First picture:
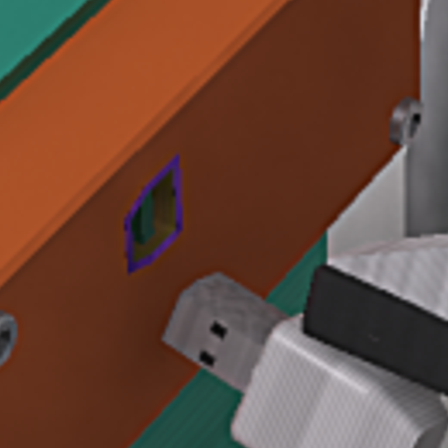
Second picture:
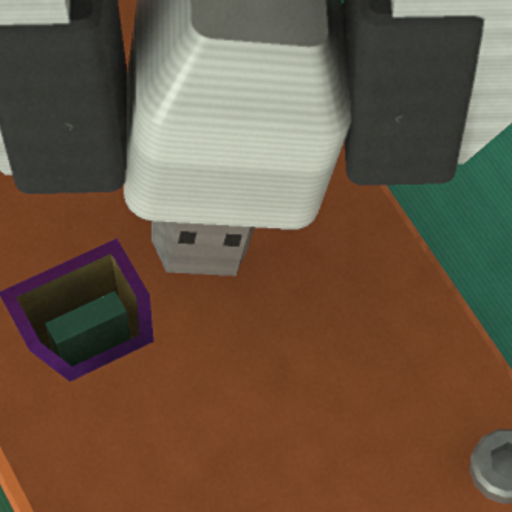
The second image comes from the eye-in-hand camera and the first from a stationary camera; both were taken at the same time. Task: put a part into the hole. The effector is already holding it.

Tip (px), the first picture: (187,309)
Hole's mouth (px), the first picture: (153,219)
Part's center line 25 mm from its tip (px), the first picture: (379,433)
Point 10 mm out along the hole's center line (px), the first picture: (233,253)
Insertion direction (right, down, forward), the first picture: [-0.82, -0.29, 0.49]
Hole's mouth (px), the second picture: (84,312)
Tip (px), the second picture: (200,236)
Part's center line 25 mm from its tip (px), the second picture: (246,42)
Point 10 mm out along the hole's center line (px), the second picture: (71,251)
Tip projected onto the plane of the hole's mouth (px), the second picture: (201,260)
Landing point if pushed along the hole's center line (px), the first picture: (156,296)
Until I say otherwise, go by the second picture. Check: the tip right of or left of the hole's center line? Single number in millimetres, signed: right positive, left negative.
10.2
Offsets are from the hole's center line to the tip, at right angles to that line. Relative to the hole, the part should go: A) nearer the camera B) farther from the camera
A
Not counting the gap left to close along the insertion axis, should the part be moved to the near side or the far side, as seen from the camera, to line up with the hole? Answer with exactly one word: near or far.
near
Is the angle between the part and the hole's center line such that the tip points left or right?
Left
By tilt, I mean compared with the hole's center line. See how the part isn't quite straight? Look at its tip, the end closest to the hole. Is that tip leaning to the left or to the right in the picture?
Left
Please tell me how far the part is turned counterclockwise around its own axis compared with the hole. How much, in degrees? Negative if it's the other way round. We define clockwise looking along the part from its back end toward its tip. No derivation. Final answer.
-27
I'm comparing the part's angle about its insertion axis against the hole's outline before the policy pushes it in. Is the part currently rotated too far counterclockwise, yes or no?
No.
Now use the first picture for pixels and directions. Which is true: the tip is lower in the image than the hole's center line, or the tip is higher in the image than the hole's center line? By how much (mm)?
Lower, 7.3 mm
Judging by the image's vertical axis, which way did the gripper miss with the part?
Down
